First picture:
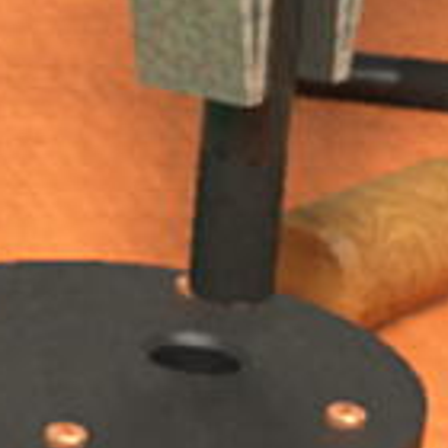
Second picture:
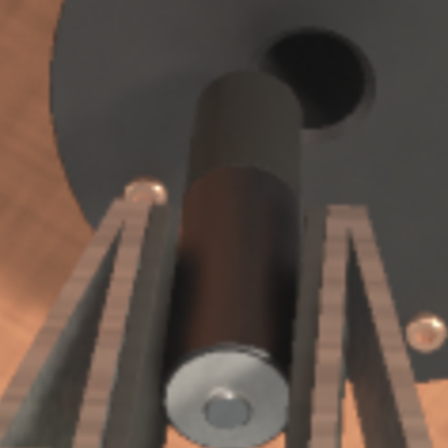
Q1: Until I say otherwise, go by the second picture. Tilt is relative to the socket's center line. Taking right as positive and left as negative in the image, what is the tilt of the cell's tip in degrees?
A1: -3°

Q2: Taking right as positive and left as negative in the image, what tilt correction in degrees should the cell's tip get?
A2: 3°

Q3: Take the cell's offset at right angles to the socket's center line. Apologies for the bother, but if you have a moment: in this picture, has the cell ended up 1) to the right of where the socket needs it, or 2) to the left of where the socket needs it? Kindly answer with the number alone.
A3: 2

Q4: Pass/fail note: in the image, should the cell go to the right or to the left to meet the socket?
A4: To the right
